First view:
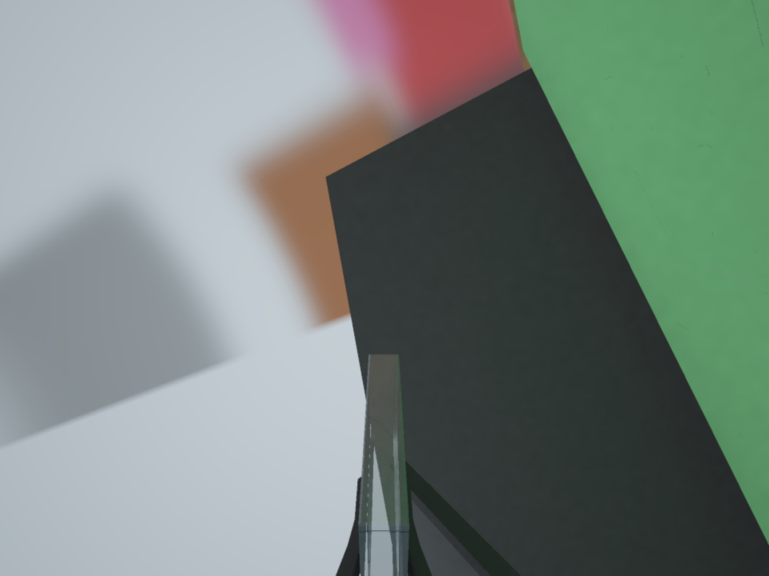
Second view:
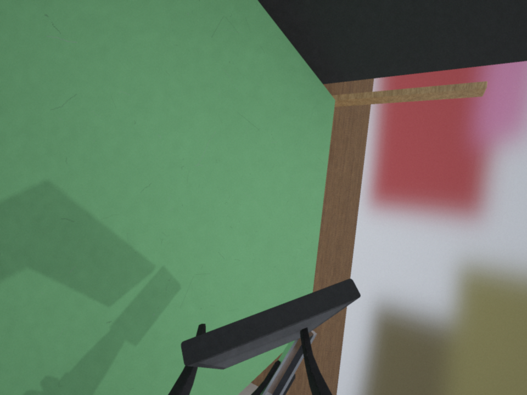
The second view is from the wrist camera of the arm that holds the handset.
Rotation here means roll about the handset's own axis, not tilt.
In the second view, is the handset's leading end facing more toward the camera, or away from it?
Away
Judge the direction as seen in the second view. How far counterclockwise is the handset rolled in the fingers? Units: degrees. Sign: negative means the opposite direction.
21
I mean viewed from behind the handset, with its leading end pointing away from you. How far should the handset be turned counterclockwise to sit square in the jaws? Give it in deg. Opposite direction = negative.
-21
